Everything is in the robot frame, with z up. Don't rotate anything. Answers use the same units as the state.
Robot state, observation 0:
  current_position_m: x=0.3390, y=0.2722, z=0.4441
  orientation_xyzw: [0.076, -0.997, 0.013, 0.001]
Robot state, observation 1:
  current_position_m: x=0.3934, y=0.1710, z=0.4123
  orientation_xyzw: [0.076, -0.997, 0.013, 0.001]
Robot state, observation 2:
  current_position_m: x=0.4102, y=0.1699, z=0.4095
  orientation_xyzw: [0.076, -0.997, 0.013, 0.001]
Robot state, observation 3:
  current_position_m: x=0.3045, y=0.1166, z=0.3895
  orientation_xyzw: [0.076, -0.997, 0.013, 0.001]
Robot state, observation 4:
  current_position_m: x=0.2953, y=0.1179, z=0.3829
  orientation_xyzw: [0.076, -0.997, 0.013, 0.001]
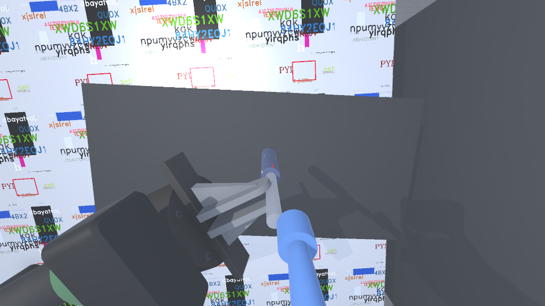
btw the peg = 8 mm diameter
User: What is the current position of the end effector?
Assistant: x=0.2953, y=0.1179, z=0.3829
